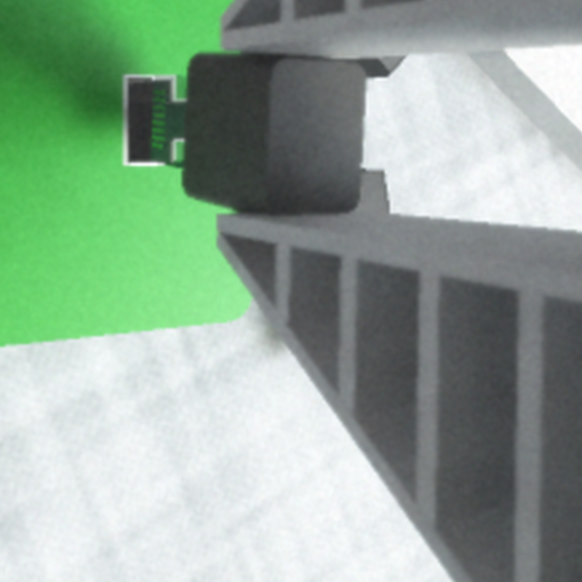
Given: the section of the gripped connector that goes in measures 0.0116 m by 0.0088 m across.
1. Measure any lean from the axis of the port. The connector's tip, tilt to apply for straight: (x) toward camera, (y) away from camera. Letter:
y
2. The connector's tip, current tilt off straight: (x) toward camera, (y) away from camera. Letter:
x
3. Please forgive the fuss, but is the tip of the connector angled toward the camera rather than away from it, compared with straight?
Yes
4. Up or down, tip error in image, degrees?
Up 5°
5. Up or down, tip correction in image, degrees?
Down 5°
